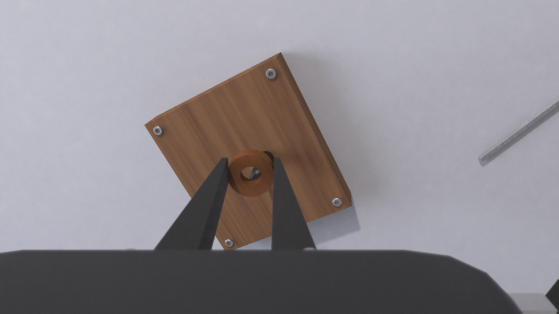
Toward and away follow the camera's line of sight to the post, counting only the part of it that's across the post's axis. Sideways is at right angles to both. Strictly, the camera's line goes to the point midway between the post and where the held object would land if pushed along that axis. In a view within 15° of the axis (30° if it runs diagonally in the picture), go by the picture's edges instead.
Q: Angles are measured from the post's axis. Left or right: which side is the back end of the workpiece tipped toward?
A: Right
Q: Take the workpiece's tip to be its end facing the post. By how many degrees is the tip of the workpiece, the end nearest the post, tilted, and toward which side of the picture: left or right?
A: 7° to the left
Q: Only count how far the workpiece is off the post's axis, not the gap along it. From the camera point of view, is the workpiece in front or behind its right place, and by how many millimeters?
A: In front, 7.4 mm
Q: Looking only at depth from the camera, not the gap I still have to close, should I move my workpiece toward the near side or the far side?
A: Toward the far side.
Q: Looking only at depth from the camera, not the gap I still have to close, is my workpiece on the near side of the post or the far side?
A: It's on the near side.
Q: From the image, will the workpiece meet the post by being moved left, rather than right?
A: No
